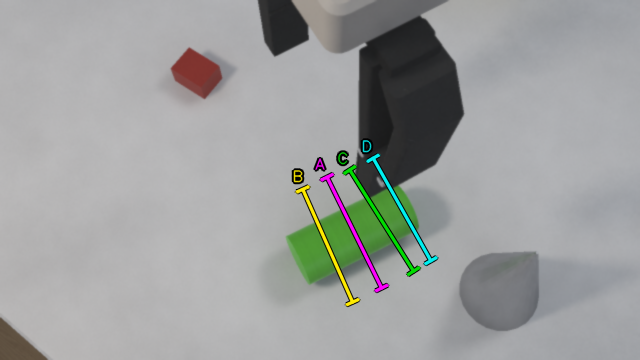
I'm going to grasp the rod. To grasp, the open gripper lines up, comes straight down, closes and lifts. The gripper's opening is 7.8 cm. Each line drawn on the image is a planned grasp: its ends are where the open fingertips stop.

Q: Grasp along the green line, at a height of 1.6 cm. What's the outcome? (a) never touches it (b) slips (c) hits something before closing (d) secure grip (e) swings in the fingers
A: d
